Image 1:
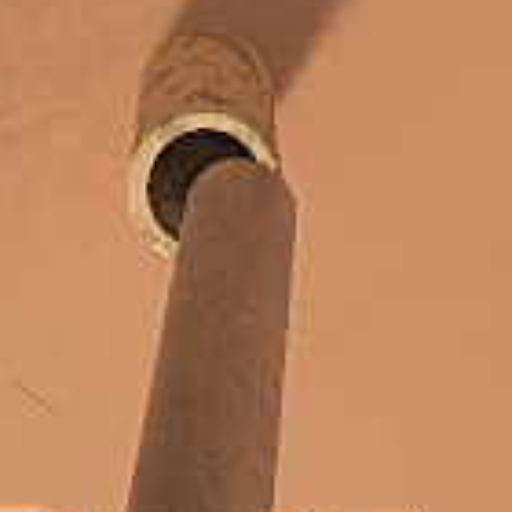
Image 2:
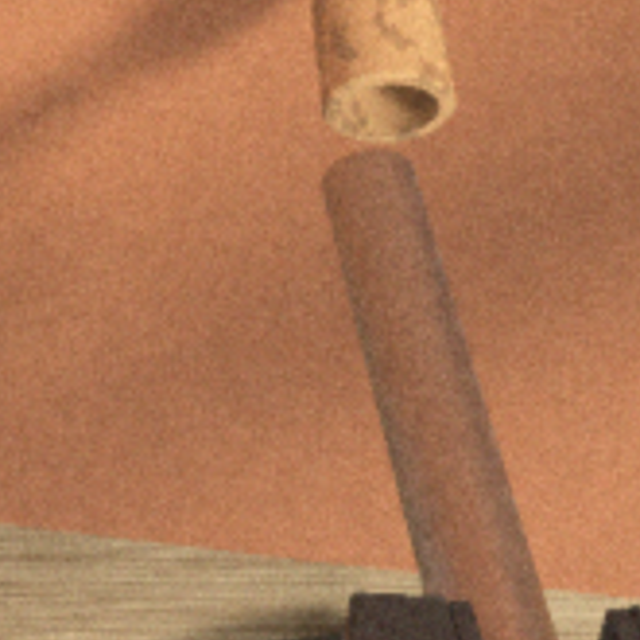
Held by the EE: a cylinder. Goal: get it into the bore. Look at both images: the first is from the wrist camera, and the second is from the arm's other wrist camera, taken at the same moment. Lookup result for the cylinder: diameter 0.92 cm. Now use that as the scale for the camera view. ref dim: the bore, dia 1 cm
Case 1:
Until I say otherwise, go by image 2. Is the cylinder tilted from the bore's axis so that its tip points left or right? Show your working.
Tip at (367, 178)
30 mm back along its center line: (449, 471)
If it were straight, that would be at (407, 494)
The difference has a component of 44.5 px right
At about 11.96 px/mm, that's 44.5 / 11.96 = 3.7 mm
Its back end leans asin(3.7 / 30) = 7° that way, so its tip points left
Answer: left

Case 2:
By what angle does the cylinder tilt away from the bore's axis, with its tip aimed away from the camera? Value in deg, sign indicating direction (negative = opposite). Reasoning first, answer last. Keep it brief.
If it were straight, the cylinder would be seen about 62° from end-on
It's seen about 55° from end-on
Its back end leans 62 - 55 = 7° closer to the camera, so its tip points farther from the camera
Answer: 7

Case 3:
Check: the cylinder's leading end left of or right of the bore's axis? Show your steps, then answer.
Tip at (367, 178), bore at (389, 110)
Gap along the axis ≈ 7.4 mm
Pushed straight in, it lands at (359, 112)
Its miss has a component of 29.9 px left
Scale that way ≈ 10.14 px/mm
Offset = 29.9 / 10.14 = 2.9 mm
Answer: left

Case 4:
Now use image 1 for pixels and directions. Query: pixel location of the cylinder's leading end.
(241, 213)

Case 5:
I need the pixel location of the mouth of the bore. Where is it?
(205, 188)

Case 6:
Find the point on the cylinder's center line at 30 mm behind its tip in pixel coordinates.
(209, 438)

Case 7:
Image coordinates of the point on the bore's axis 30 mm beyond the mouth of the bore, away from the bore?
(205, 334)

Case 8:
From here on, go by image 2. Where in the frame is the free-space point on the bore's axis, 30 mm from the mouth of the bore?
(430, 408)

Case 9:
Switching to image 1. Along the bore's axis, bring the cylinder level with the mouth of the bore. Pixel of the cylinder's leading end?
(239, 182)

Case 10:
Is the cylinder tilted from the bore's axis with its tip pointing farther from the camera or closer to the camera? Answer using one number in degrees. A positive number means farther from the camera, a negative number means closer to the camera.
-8
